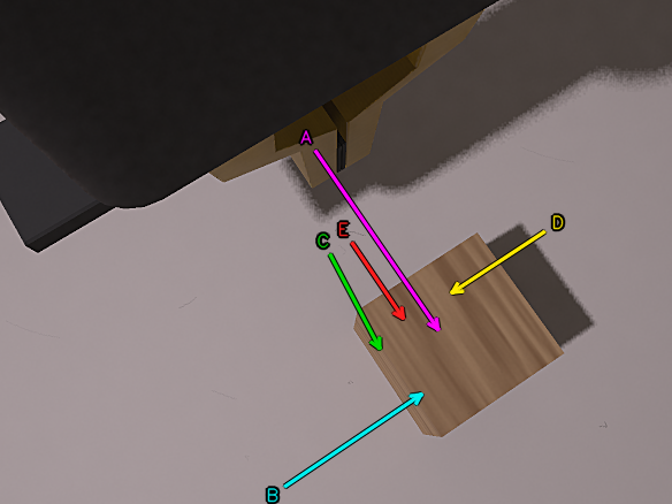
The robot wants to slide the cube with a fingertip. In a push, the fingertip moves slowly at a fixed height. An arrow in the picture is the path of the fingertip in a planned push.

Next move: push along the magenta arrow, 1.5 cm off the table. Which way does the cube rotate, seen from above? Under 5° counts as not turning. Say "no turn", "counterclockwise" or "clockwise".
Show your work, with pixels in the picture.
The push goes from [315, 151] to [437, 329].
In the picture, it goes mostly down.
The center of mass is at [448, 339].
The push's line passes through the center of mass.
Pushing down, through the center of mass, slides it with almost no turn.
Answer: no turn
